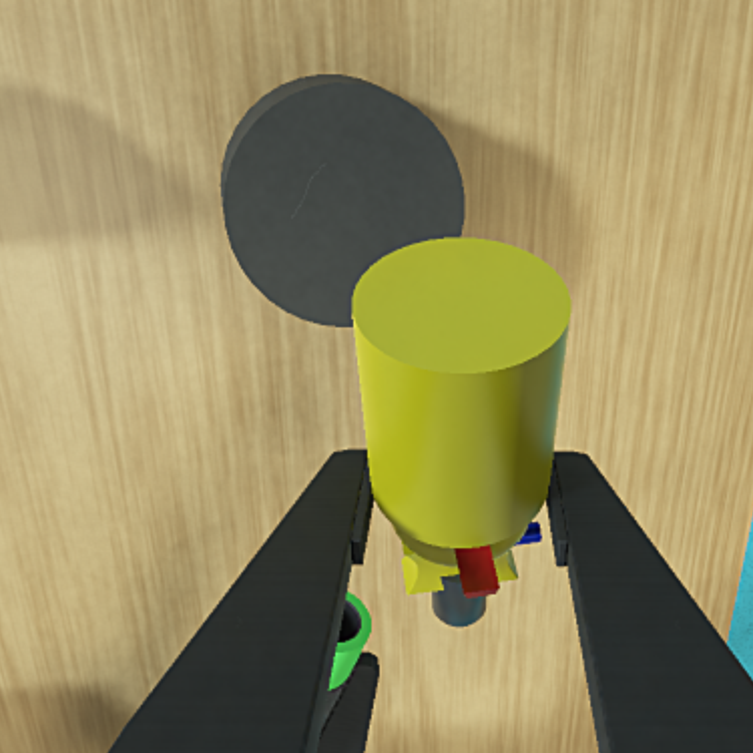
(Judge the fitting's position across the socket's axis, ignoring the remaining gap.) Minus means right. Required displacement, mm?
18 mm
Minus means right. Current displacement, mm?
-18 mm
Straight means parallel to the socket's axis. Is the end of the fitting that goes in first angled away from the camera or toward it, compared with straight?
away
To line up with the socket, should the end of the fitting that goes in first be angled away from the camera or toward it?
toward
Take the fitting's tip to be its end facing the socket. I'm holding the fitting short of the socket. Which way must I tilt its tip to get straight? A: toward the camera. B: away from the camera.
A
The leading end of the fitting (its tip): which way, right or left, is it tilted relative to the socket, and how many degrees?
Right, 17°
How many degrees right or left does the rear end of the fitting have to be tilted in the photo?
17° right.
